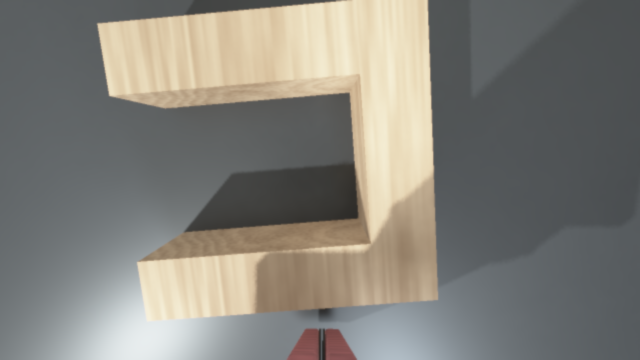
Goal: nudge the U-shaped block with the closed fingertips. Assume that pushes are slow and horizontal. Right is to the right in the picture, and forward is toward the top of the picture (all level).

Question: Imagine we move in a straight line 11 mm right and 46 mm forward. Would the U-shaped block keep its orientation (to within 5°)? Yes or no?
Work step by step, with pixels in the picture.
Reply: The push goes from (322, 335) to (352, 220).
In the picture, it goes mostly up.
The center of mass is at (305, 163).
The push's line passes right of the center of mass.
Pushing up, right of the center of mass, turns it counterclockwise.
Answer: No

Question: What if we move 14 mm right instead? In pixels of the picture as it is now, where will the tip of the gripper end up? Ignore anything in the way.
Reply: (358, 335)

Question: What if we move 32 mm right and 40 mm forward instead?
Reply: (408, 234)
